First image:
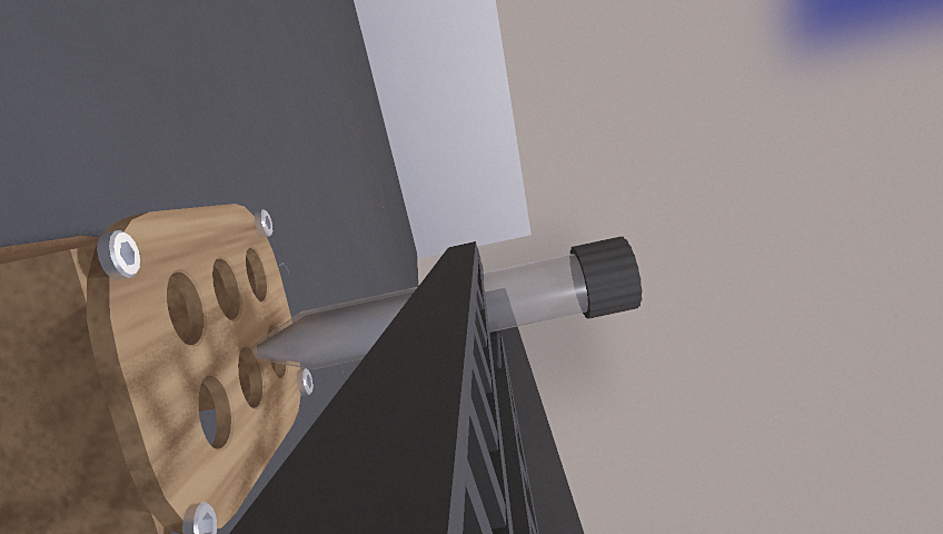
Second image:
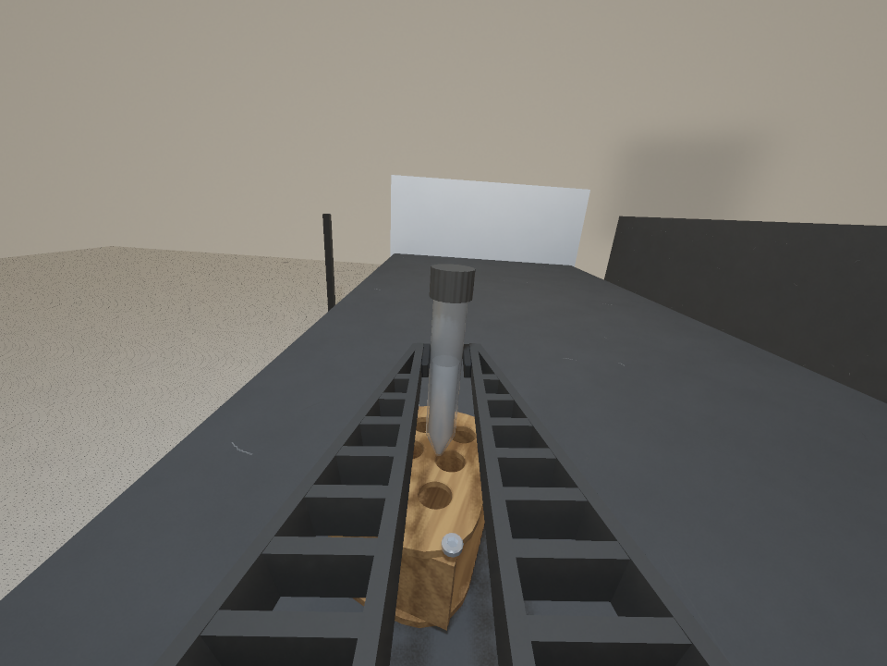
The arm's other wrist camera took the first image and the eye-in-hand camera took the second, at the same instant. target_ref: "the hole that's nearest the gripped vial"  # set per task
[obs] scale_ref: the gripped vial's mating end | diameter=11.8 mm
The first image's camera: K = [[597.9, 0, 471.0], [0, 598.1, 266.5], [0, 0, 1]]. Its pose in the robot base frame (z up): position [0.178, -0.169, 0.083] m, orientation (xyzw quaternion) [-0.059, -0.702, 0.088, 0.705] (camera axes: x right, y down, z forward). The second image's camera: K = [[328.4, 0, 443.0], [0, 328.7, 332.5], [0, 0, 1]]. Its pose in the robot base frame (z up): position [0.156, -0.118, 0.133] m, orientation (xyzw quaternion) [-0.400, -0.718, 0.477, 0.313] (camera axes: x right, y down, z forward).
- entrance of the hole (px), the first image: (252, 376)
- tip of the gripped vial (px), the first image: (255, 351)
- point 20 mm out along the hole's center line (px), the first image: (350, 355)
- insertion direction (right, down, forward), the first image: [-0.98, 0.21, -0.01]
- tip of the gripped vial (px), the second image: (438, 453)
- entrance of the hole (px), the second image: (450, 460)
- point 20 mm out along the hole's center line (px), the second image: (454, 419)
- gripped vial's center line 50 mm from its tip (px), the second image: (447, 340)
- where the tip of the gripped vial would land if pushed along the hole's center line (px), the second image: (438, 457)
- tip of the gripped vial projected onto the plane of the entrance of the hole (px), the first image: (245, 353)
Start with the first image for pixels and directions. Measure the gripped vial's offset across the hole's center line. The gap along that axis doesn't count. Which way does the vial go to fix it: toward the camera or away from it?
Away from the camera, 2 mm.
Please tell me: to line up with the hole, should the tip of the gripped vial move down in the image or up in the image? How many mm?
down, 5 mm
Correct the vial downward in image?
Yes
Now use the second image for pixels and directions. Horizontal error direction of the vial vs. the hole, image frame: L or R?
L
